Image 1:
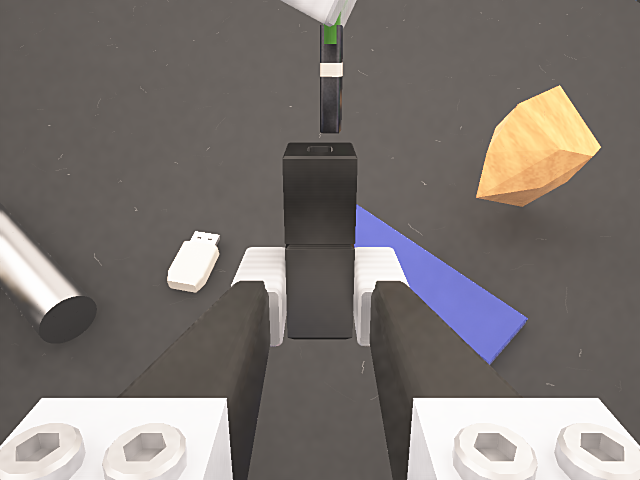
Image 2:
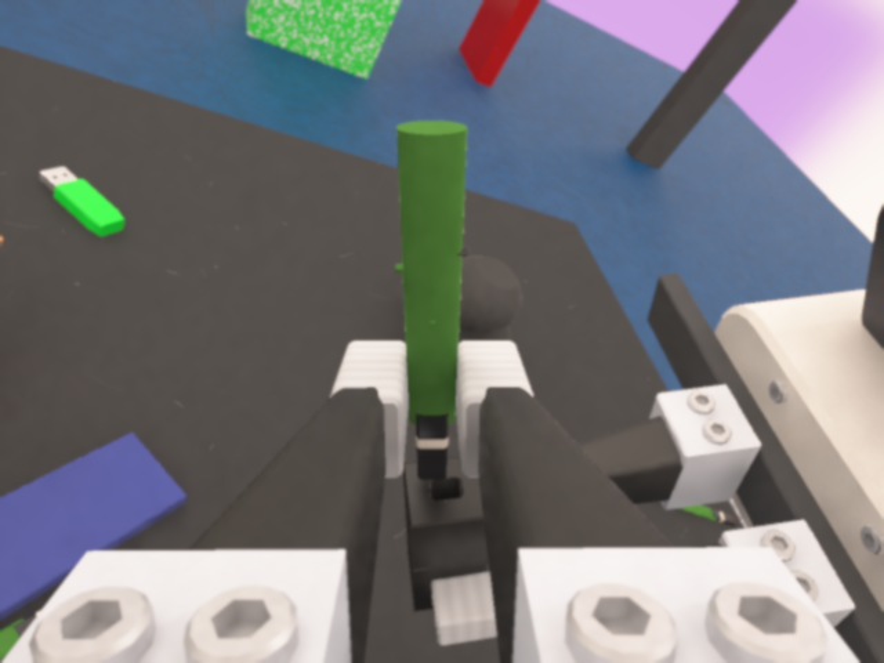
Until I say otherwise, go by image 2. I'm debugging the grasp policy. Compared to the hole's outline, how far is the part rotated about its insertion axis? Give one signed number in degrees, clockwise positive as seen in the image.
7°

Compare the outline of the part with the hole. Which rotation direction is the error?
Clockwise

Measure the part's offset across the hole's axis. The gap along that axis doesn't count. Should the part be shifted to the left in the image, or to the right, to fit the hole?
It should be shifted to the right.

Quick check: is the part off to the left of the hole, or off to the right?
It's off to the left.

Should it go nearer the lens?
Yes

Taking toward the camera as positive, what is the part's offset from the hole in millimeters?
-1.7 mm
